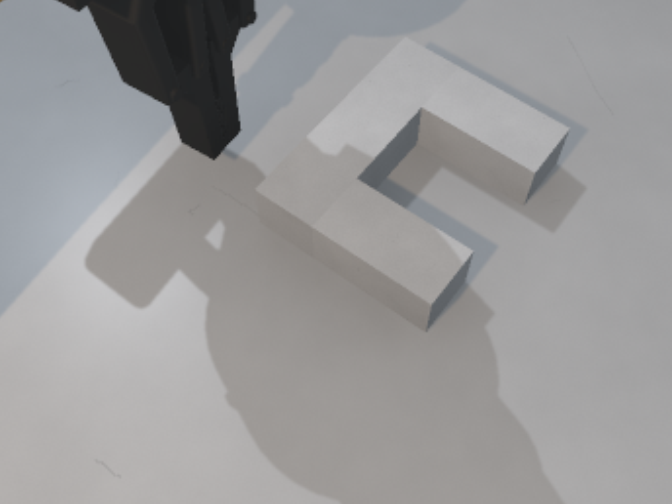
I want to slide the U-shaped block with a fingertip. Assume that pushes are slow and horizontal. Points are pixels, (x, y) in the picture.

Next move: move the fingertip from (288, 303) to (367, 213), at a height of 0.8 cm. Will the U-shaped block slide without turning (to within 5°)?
Yes.
